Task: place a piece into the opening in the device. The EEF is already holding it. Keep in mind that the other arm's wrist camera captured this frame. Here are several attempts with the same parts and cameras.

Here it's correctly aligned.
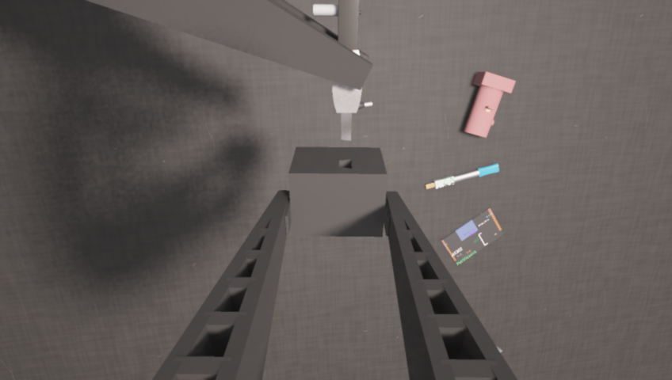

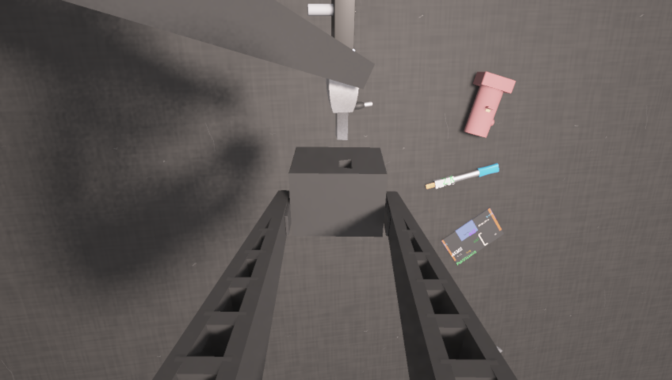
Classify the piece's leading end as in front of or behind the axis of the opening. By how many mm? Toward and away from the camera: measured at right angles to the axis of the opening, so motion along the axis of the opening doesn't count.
0.2 mm in front
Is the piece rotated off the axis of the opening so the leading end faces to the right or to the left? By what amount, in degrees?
0 degrees
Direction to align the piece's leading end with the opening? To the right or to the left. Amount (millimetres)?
1.5 mm right

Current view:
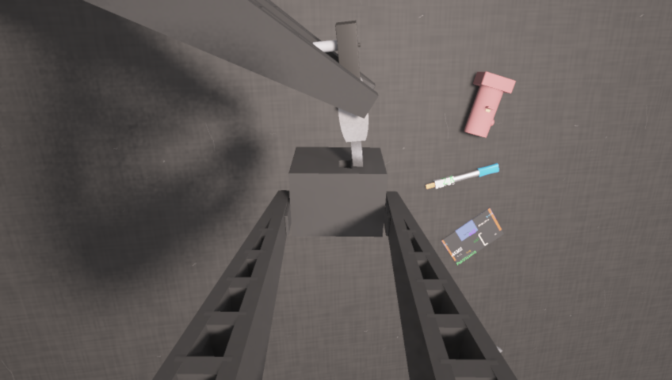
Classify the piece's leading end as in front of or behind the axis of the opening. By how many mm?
1.8 mm in front
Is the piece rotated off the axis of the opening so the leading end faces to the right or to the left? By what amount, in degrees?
6 degrees right
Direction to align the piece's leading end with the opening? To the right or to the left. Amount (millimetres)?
4.2 mm left

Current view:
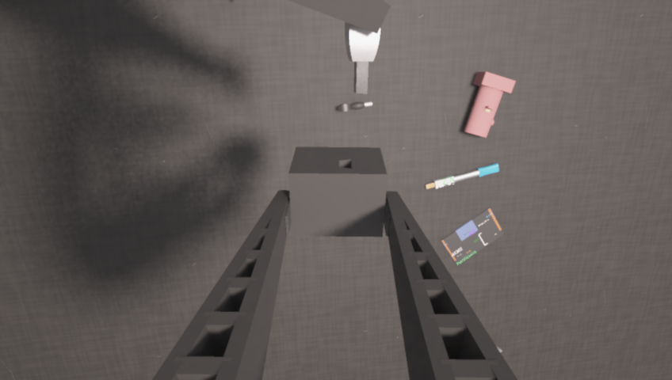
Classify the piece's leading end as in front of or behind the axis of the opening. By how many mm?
0.6 mm in front
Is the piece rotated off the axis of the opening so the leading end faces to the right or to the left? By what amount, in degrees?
0 degrees
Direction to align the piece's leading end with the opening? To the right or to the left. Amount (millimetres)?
4.0 mm left

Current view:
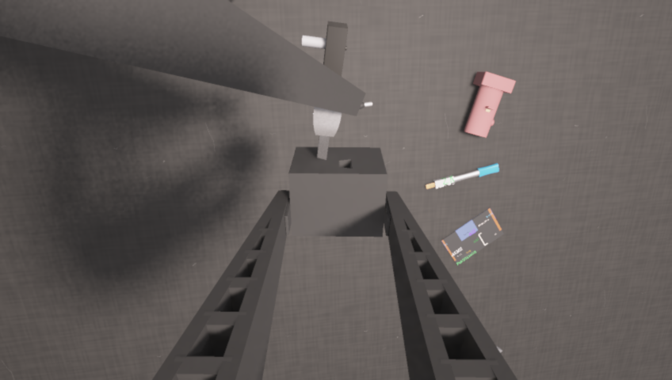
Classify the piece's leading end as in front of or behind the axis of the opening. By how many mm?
5.7 mm behind
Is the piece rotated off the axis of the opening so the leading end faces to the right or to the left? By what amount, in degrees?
7 degrees left
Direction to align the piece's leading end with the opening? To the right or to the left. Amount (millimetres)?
8.0 mm right

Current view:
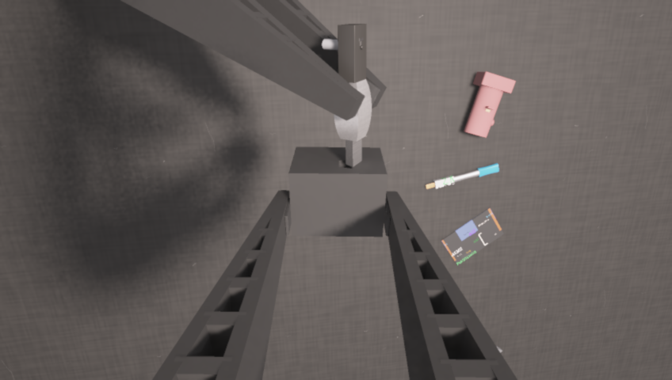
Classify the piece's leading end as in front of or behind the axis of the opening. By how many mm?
0.2 mm behind
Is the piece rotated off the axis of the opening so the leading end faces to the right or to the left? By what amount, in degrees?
2 degrees right
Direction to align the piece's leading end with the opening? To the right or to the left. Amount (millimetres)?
2.7 mm left

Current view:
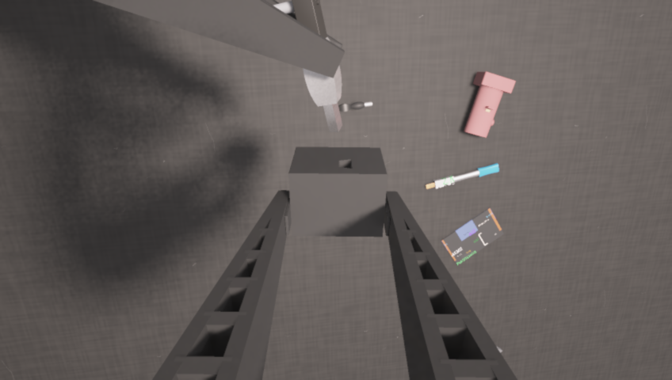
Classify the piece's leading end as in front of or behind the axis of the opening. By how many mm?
0.1 mm behind
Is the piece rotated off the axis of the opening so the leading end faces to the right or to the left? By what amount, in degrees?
13 degrees right
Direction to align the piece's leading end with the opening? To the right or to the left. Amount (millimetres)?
3.3 mm right
